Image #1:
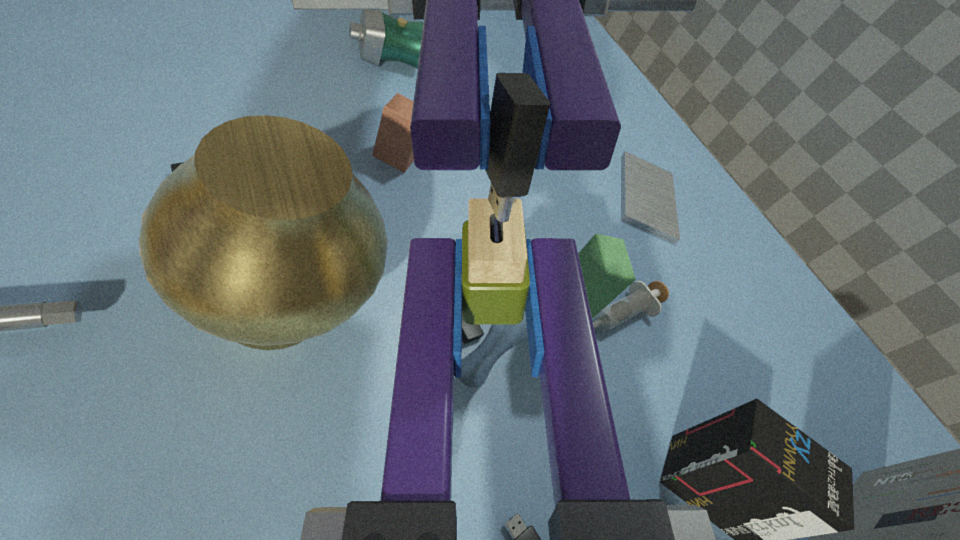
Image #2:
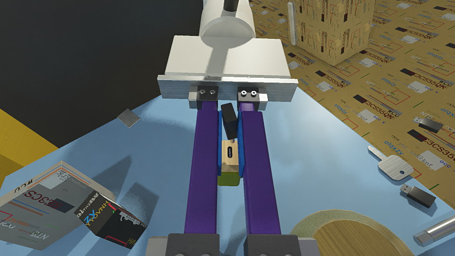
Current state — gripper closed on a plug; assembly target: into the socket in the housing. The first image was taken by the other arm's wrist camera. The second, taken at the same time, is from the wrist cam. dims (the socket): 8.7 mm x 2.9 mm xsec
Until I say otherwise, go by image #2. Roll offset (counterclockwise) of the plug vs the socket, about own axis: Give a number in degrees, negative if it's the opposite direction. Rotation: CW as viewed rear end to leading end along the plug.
14
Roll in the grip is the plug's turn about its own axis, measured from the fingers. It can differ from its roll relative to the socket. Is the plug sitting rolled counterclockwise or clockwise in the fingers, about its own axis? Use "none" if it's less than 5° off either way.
Counterclockwise
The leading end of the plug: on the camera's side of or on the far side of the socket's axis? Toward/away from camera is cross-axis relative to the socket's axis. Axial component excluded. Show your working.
Image #2: leading end at [231, 137], socket at [229, 152]
Image #1: leading end at [498, 209], socket at [496, 227]
Let g be the gap along the axis, d the offset away from image #2's camera, and s the offset to the right in image #2
s ≈ -0.1 mm
In image #2 it looks 8.5 mm out along the axis: 0.58 g + 0.82 d = 8.5
In image #1 it looks 3.6 mm out along the axis: 0.67 g - 0.75 d + 0.01 s = 3.6
Solving: g = 9.5 mm, d = 3.7 mm
Final answer: Far side
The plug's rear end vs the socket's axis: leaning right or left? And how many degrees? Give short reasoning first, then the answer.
Leading end at [231, 137]
20 mm back along its center line: [229, 117]
If it were straight, that would be at [233, 113]
The difference has a component of 3.9 px left
At about 1.95 px/mm, that's 3.9 / 1.95 = 2.0 mm
Its rear end leans asin(2.0 / 20) = 6° that way, so its leading end points right
Final answer: 6° left
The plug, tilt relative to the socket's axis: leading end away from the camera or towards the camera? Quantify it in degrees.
9° away
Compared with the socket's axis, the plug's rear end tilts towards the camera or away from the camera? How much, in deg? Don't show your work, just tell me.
9° towards
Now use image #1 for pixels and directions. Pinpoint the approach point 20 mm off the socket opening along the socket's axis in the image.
[501, 154]
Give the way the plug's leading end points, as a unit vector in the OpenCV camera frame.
[-0.12, 0.71, 0.70]
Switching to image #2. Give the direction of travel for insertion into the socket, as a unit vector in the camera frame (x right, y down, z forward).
[-0.04, 0.67, 0.74]
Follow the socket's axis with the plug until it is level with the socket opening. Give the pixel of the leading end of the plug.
[230, 147]
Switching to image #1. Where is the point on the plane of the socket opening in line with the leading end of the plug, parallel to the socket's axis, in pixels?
[495, 240]
